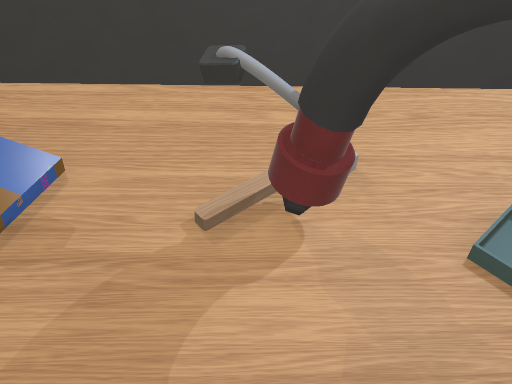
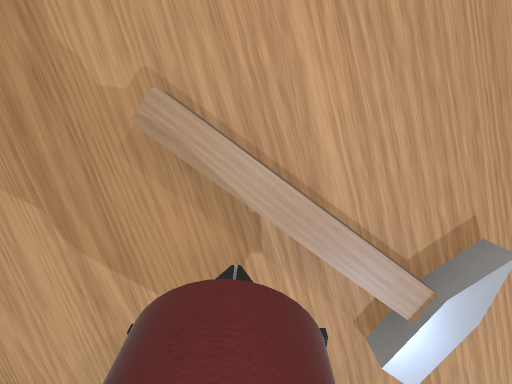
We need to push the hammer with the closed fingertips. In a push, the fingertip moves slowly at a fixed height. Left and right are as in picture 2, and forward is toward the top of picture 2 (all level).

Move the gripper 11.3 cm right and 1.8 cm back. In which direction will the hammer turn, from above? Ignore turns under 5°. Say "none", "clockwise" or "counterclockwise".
clockwise

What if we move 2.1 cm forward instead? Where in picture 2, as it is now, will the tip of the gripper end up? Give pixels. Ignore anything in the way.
(235, 244)
